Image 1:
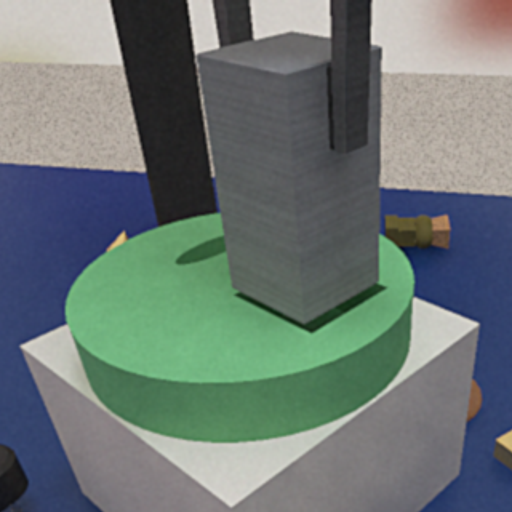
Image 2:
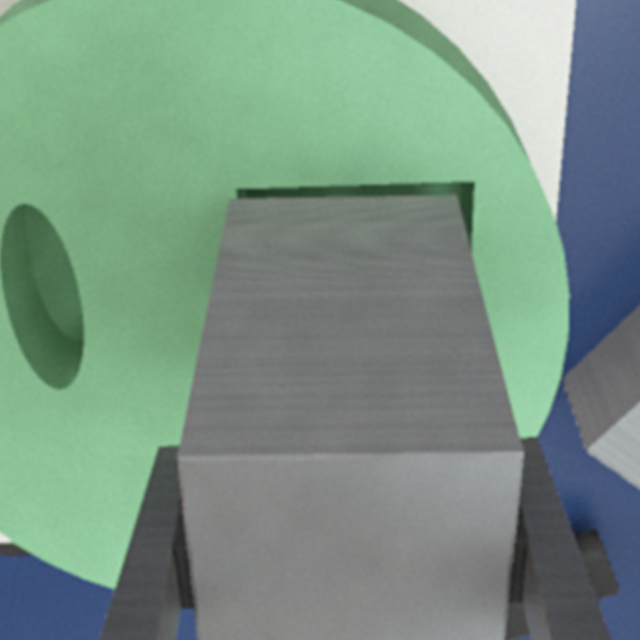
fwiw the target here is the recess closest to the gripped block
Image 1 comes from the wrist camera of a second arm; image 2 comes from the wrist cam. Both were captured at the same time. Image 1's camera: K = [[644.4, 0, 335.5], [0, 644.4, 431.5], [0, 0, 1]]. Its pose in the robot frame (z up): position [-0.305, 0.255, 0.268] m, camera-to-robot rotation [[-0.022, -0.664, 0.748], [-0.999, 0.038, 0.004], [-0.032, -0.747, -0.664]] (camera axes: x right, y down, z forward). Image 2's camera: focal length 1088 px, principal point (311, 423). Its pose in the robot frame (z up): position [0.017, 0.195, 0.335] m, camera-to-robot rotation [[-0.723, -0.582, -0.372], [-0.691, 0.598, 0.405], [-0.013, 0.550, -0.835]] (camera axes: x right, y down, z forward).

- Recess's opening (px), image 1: (310, 291)
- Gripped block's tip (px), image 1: (305, 285)
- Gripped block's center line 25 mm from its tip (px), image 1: (301, 229)
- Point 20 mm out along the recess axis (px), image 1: (308, 247)
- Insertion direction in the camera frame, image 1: [0.03, 0.75, 0.66]
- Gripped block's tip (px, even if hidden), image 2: (343, 297)
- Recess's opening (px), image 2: (356, 292)
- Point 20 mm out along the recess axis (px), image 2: (359, 339)
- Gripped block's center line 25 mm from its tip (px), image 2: (344, 358)
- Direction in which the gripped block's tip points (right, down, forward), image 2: [0.01, -0.55, 0.83]
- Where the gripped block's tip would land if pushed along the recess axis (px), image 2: (343, 294)
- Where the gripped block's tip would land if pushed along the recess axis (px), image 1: (305, 289)

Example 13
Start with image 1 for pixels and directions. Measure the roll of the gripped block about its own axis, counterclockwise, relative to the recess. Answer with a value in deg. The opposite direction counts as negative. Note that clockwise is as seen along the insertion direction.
-1

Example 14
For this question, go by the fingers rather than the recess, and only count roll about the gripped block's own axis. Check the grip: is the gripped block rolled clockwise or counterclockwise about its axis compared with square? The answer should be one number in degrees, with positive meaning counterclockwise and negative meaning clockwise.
-1

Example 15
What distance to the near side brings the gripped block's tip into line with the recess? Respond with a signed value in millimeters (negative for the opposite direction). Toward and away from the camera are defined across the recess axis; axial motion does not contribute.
1.9

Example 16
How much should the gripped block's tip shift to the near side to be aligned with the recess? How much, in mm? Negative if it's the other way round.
1.9

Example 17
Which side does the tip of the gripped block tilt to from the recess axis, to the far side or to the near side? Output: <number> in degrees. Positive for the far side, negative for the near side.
0

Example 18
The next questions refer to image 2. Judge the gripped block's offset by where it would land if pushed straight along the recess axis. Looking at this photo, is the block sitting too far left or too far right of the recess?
It's sitting too far left.
